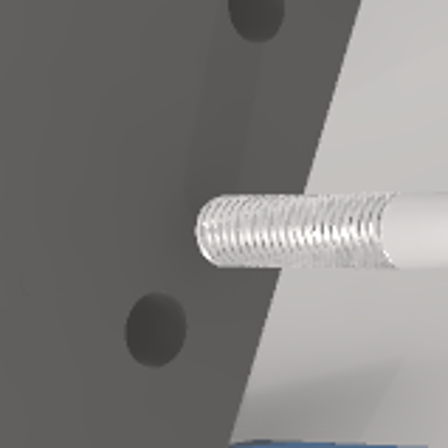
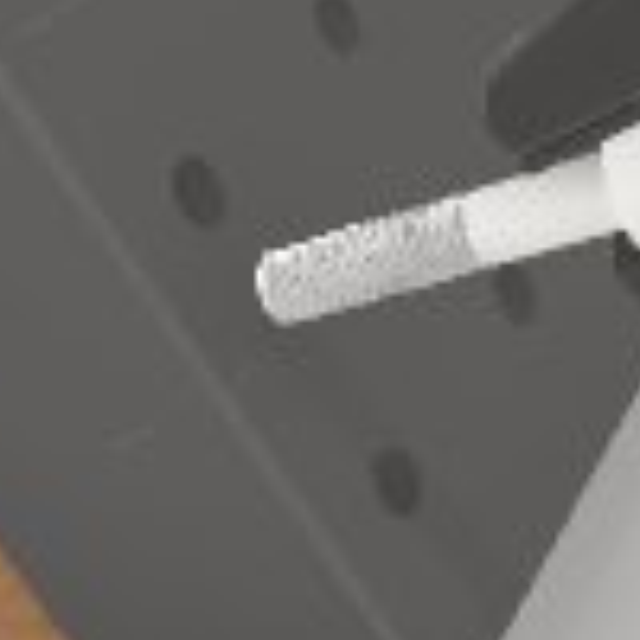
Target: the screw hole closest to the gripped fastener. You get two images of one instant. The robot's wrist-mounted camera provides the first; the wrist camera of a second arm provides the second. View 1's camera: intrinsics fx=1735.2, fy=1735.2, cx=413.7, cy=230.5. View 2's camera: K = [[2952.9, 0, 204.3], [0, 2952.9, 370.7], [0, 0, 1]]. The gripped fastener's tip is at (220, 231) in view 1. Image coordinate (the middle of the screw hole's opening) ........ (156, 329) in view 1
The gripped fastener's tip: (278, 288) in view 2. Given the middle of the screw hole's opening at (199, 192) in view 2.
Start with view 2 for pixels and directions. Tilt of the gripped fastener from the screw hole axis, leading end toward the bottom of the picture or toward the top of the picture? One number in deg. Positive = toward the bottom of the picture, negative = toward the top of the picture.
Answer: -5
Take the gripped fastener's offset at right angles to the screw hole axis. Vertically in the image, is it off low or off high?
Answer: Low
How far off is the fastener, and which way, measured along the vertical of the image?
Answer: 9.4 mm toward the bottom
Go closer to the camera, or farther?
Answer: Closer.
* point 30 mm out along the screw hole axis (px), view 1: (415, 371)
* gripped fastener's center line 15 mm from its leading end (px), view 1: (352, 231)
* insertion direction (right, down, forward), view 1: [-0.72, -0.06, 0.69]
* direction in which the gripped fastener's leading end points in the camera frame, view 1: [-0.76, 0.00, 0.65]
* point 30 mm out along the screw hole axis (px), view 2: (500, 55)
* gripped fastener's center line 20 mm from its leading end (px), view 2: (484, 227)
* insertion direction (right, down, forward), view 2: [-0.73, 0.29, 0.62]
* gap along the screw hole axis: 2.3 mm
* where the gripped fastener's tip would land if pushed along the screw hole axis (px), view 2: (257, 297)
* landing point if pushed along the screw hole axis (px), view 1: (202, 229)
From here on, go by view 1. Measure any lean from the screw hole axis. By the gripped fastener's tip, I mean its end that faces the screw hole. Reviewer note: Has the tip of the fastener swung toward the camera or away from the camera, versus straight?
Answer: The tip has swung 3° toward the camera.
